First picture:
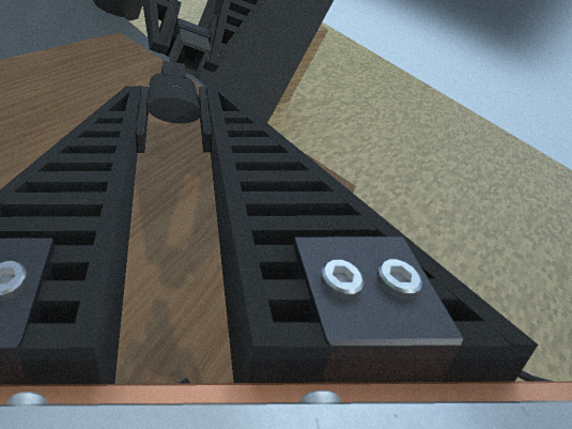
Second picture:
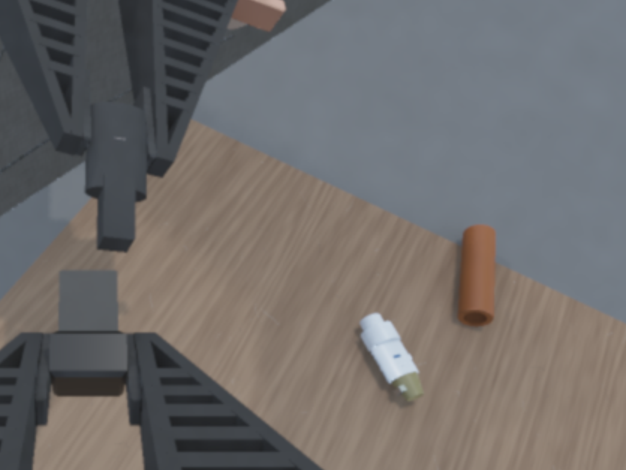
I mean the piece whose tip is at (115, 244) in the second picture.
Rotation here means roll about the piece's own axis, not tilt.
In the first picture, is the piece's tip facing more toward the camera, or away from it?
away
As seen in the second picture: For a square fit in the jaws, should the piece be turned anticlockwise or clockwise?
clockwise
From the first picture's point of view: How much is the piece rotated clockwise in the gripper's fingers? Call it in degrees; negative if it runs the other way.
10
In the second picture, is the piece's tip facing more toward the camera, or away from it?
toward
